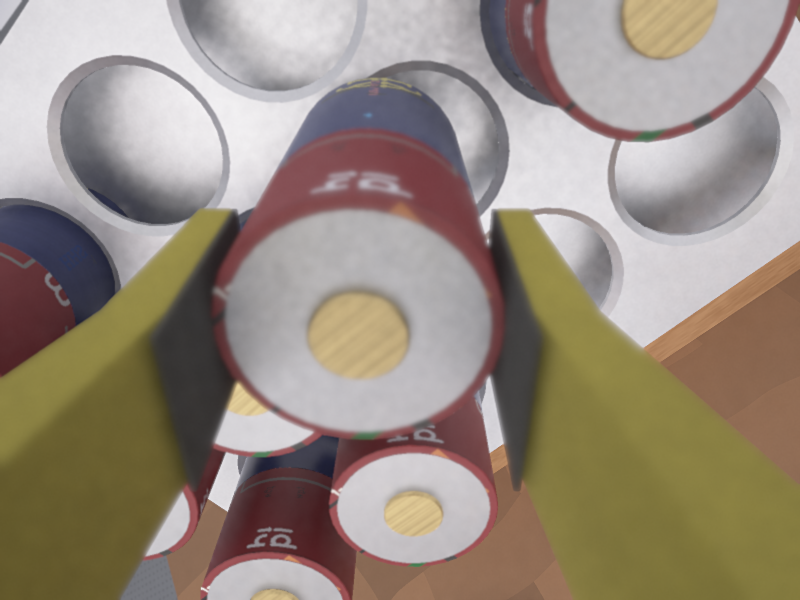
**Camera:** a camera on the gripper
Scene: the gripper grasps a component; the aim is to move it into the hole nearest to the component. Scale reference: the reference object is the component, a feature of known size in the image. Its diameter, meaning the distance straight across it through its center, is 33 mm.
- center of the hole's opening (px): (419, 157)
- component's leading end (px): (377, 163)
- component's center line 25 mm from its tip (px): (372, 211)
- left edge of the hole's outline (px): (338, 157)
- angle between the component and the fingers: 0 degrees
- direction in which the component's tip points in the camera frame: [0.00, -0.52, 0.86]
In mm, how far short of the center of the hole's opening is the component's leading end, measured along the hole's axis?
Hard to tell from nearly end-on: roughly 0 to 9 mm. A side view would help.
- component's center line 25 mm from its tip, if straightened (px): (370, 203)
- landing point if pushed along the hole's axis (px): (379, 156)
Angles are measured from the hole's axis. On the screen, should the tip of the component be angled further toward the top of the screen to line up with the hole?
No
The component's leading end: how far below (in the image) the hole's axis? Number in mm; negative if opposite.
0
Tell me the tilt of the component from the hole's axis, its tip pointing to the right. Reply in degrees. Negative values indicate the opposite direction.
-1
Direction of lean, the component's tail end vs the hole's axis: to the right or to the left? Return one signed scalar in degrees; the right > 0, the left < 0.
1
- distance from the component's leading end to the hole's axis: 8 mm
